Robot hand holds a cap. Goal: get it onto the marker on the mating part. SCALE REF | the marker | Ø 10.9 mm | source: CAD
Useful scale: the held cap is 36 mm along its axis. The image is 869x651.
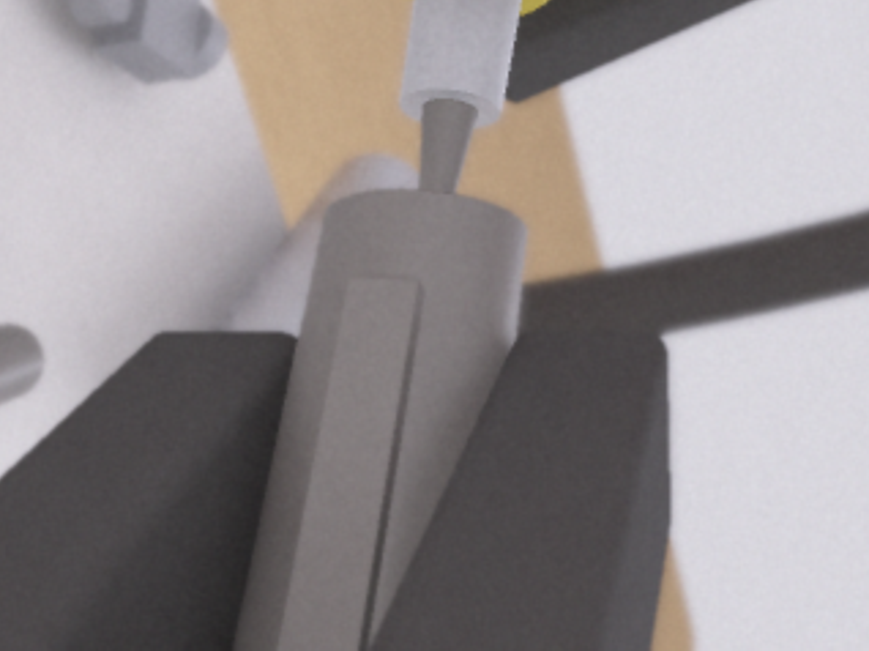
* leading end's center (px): (428, 221)
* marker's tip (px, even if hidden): (435, 203)
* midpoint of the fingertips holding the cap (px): (421, 425)
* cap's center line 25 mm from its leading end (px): (372, 567)
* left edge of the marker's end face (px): (417, 201)
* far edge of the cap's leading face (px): (424, 250)
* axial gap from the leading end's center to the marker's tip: 0.73 cm
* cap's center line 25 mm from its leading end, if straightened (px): (372, 567)
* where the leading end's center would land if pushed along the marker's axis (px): (442, 137)
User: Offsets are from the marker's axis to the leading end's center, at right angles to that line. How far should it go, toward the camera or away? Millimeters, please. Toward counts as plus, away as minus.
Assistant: -16.8 mm
